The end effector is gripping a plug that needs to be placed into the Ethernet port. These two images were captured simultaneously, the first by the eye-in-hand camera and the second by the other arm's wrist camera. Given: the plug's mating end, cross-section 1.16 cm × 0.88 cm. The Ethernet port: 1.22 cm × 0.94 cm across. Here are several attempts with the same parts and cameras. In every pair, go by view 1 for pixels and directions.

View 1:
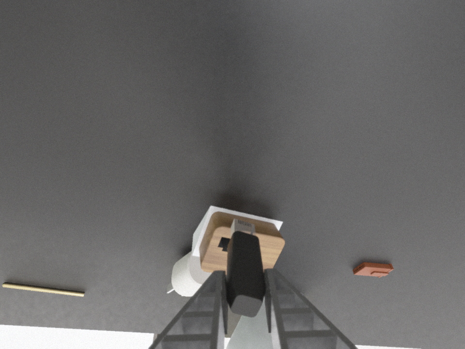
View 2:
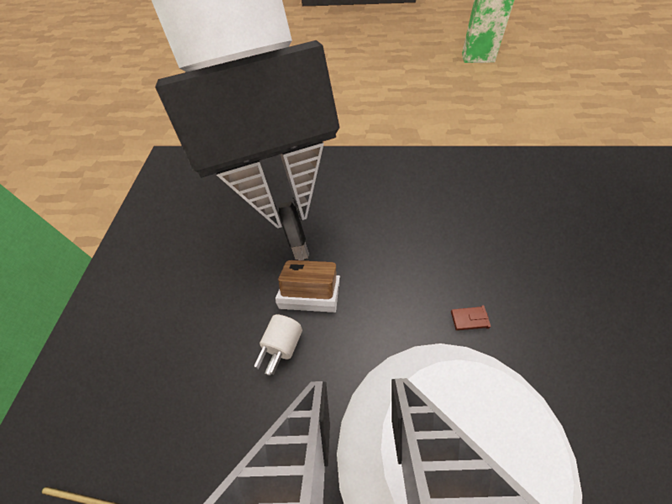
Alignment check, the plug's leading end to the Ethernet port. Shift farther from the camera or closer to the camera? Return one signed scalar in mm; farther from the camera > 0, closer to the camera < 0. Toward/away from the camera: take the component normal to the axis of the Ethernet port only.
9.8
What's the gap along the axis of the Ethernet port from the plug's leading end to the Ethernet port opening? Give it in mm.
1.3 mm

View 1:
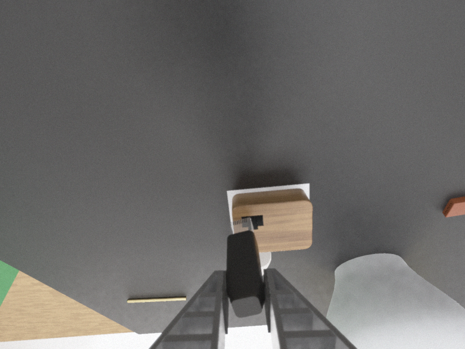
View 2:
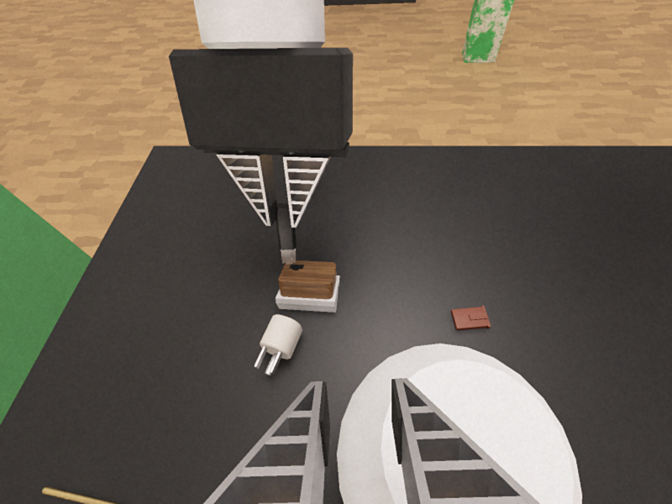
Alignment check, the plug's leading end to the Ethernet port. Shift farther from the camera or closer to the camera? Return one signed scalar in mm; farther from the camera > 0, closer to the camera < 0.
1.4
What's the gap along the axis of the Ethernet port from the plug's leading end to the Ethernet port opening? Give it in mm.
4.5 mm

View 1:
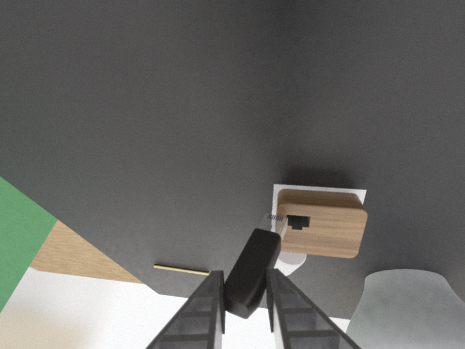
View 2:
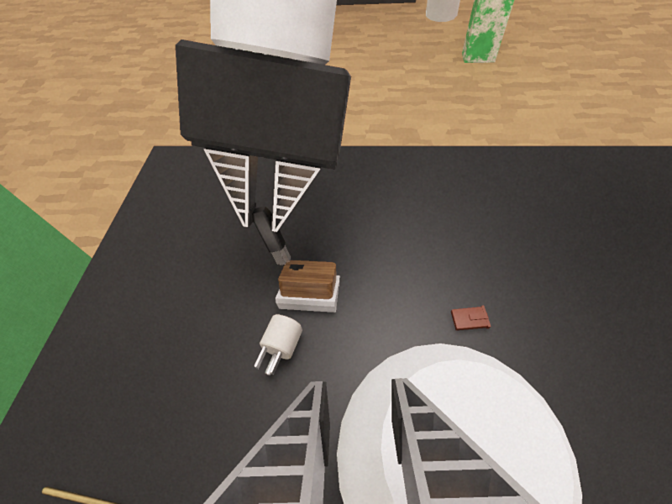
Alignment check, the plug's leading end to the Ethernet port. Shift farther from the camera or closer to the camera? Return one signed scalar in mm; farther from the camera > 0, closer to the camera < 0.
3.4
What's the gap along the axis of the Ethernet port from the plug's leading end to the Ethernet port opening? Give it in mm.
3.6 mm
